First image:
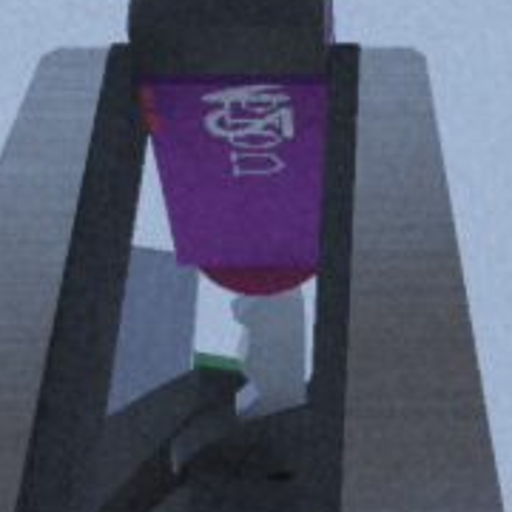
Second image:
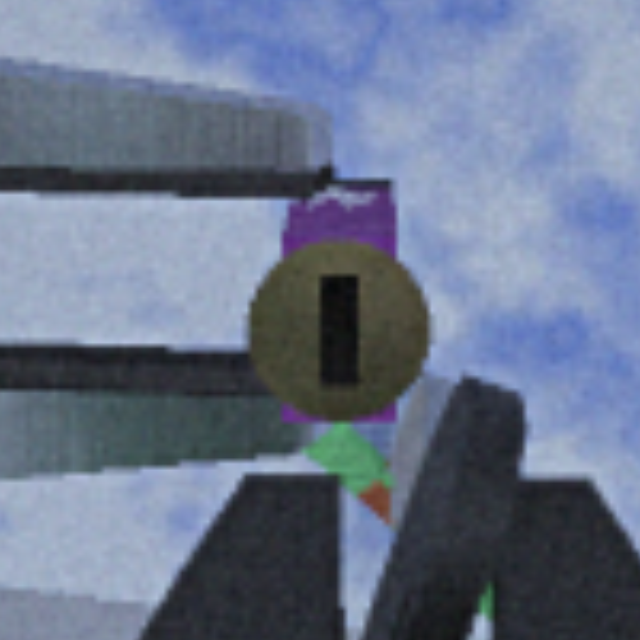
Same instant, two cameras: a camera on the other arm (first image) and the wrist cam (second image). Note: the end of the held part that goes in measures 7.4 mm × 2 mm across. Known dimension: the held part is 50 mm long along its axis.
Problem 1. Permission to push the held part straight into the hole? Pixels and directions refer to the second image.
Not yet. Tilt the held part's rear end 2° up in the image, pivoting on its tip. Turn it 19° counterclockwise, as seen from its rear end. Move the held part 5 mm left and 2 mm up in the image. Then guide it straight in.
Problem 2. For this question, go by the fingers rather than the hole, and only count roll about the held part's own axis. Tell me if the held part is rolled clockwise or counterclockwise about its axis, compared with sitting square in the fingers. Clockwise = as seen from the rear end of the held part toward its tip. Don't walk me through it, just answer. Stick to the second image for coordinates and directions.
clockwise
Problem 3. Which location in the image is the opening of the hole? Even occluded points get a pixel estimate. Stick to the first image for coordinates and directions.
(262, 222)
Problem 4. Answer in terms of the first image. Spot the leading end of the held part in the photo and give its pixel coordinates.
(264, 288)
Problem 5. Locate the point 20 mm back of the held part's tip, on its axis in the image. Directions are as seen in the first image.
(269, 374)
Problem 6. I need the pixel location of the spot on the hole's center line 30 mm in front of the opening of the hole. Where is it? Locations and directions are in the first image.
(283, 369)
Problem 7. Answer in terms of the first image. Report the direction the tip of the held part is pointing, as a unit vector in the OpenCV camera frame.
[0.04, -0.65, -0.76]
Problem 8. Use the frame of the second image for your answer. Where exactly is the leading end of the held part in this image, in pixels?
(418, 418)
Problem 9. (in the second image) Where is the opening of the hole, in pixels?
(339, 331)
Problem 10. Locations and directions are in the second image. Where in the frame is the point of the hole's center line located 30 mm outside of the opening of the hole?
(332, 410)
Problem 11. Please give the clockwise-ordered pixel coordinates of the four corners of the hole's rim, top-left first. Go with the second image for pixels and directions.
(320, 275), (357, 275), (357, 386), (320, 386)
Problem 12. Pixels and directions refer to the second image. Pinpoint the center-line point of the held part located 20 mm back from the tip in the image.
(422, 499)
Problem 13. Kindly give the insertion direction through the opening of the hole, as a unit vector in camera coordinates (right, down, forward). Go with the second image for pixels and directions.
[-0.02, -0.26, 0.97]
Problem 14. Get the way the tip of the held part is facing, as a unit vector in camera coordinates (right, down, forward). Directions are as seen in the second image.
[-0.02, -0.30, 0.95]
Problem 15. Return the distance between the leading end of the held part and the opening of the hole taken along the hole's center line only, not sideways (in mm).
24
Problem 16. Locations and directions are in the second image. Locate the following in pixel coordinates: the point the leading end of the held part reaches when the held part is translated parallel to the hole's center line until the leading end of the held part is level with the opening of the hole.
(414, 354)
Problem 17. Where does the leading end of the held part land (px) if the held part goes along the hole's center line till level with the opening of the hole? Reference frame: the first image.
(246, 165)
